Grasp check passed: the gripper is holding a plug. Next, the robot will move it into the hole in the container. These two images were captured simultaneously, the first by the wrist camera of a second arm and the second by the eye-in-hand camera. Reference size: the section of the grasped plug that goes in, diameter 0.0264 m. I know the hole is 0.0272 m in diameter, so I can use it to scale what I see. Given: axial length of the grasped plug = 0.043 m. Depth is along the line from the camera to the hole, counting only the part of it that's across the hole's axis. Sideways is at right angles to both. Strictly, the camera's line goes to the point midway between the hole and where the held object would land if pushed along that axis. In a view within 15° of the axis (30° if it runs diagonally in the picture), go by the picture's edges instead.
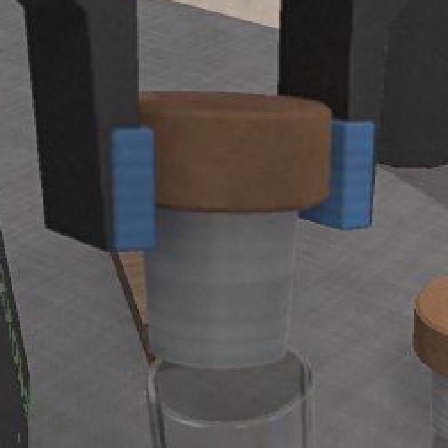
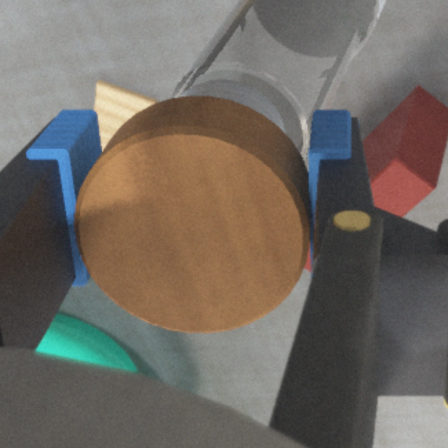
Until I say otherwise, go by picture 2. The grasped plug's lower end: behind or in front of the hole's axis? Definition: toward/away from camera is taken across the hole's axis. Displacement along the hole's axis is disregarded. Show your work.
Picture 2: leading end at (225, 137), hole at (239, 128)
Picture 1: leading end at (218, 348), hole at (229, 376)
Let g be the gap along the axis, d the offset away from picture 2's camera, and s the offset to the right in picture 2
s ≈ -1.5 mm
In picture 2 it looks 2.9 mm out along the axis: 0.63 g + 0.78 d = 2.9
In picture 1 it looks 5.0 mm out along the axis: 0.82 g - 0.57 d + 0.01 s = 5.0
Solving: g = 5.6 mm, d = -0.8 mm
Answer: in front
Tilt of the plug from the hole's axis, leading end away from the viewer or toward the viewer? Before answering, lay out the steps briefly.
If it were straight, the plug would be seen about 40° from end-on
It's seen about 23° from end-on
Its rear end leans 40 - 23 = 17° toward the viewer, so its leading end points away from the viewer
Answer: away
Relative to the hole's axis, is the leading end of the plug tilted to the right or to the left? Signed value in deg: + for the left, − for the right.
5
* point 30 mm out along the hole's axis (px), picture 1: (218, 226)
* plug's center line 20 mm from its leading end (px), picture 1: (219, 236)
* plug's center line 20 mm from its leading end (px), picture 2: (211, 178)
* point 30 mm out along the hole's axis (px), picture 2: (186, 218)
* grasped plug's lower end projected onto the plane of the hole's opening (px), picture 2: (234, 121)
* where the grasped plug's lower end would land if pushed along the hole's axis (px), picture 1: (220, 374)
